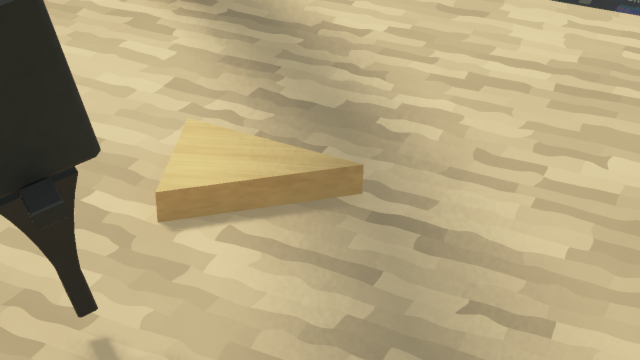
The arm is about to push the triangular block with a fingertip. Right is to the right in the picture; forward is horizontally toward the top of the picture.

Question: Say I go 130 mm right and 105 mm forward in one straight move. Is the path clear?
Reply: Yes.
